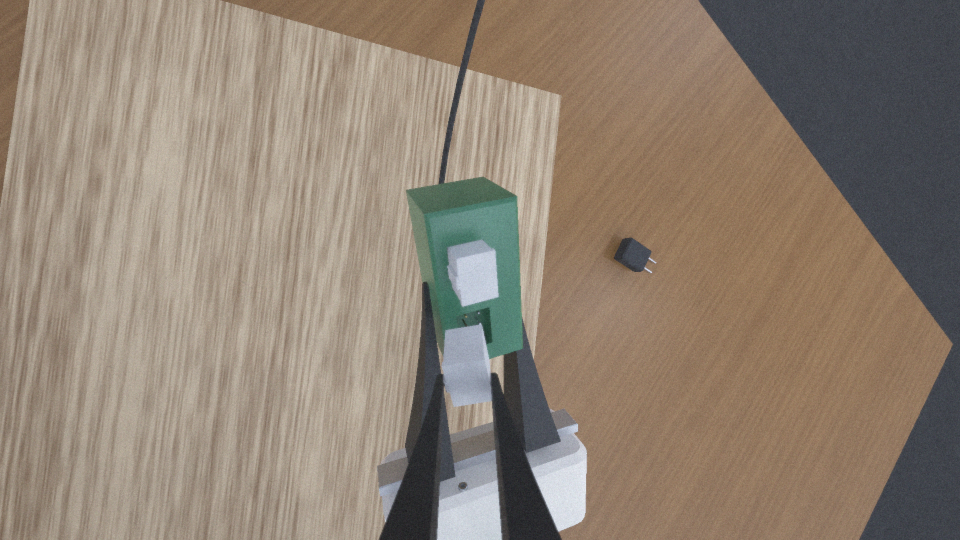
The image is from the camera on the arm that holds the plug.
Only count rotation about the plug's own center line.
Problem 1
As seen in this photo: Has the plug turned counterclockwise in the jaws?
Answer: Yes
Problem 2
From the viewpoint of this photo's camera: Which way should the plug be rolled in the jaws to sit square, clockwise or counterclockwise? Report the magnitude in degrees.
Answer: Clockwise, 10°
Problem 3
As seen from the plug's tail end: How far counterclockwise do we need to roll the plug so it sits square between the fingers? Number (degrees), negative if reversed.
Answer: -10
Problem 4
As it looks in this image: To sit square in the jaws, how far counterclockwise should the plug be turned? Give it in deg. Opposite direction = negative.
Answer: -10
